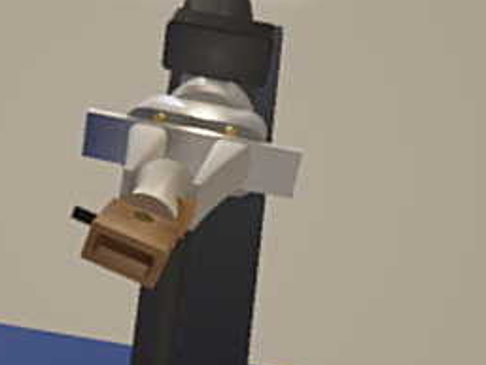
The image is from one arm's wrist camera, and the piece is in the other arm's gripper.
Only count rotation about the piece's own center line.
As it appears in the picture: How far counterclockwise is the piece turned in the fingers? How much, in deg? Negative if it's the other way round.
-12
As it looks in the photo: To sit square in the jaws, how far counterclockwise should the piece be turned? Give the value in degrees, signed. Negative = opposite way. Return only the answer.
12
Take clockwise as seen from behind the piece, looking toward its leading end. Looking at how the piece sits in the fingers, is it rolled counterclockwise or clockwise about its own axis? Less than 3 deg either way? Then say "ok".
Counterclockwise
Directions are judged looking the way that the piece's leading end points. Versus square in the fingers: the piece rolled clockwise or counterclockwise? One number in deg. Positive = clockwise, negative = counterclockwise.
-12
